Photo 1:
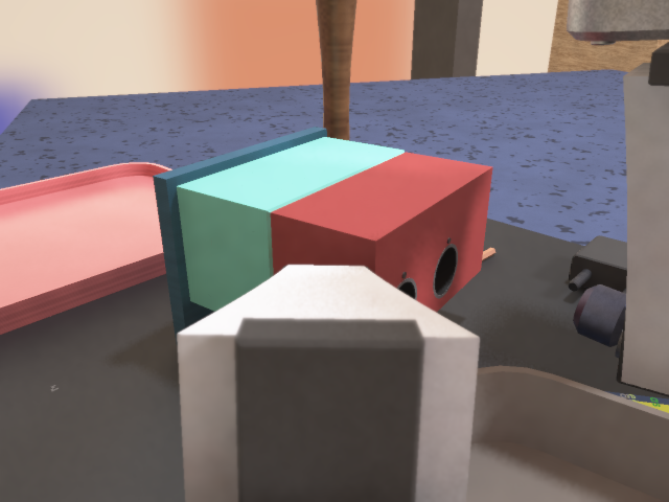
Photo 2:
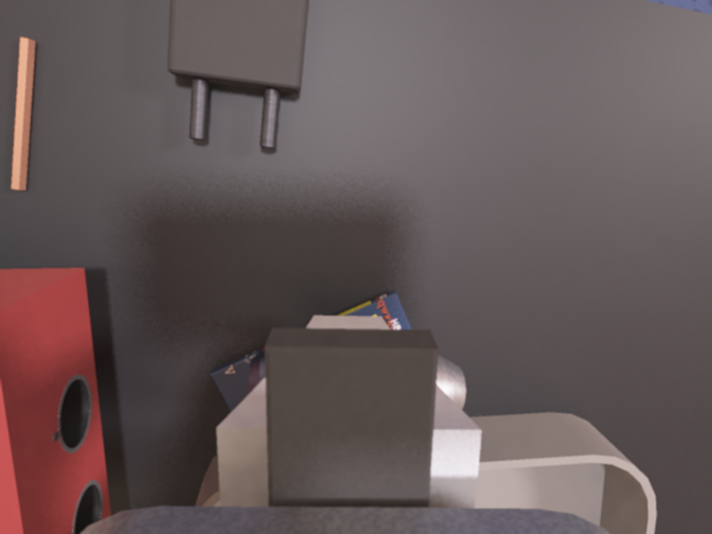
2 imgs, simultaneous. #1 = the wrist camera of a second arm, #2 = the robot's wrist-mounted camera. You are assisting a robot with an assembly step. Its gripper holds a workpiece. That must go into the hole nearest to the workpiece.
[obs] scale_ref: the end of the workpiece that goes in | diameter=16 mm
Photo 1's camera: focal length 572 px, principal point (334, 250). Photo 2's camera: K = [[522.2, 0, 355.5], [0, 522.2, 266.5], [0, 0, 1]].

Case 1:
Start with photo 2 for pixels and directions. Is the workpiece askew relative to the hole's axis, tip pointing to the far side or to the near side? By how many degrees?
Near side, 7°
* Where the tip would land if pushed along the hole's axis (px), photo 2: (76, 388)
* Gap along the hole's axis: 41.8 mm
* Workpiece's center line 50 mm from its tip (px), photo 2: (435, 388)
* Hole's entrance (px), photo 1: (445, 271)
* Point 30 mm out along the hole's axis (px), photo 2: (200, 408)
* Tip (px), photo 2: (248, 382)
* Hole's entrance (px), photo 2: (75, 413)
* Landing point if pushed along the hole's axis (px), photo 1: (452, 269)
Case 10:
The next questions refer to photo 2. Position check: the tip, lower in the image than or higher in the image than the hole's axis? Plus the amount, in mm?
Higher, 5.9 mm
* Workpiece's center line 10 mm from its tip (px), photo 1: (615, 319)
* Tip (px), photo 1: (581, 305)
